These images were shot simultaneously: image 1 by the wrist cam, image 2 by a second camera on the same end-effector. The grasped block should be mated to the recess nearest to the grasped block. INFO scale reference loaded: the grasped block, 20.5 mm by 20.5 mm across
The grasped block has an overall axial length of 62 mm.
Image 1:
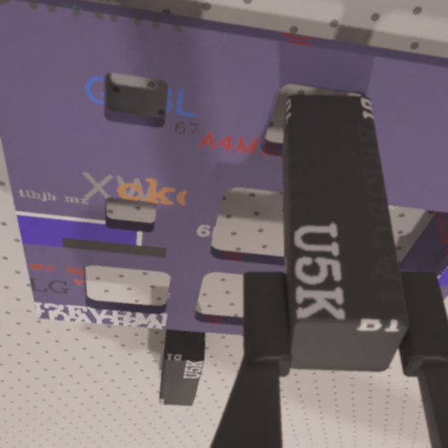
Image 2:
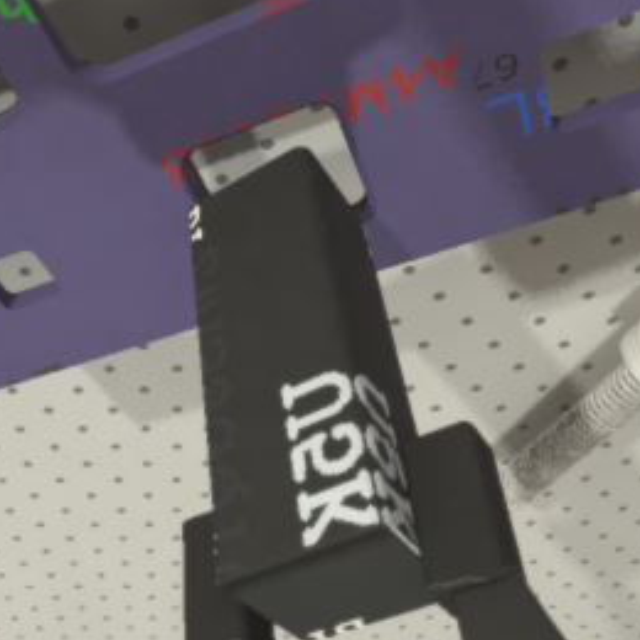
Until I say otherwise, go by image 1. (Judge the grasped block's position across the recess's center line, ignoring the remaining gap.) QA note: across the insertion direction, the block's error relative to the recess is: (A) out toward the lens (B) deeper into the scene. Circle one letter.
A
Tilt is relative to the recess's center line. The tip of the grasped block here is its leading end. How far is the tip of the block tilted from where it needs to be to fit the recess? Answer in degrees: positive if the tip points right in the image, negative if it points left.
+2°
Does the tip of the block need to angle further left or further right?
Further left
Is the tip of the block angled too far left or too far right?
Too far right
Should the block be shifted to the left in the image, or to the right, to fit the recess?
It should be shifted to the left.
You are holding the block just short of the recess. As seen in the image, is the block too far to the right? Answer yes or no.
Yes
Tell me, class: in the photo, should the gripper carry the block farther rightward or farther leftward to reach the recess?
It should carry it farther leftward.
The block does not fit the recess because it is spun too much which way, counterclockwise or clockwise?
counterclockwise
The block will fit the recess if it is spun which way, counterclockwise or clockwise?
clockwise
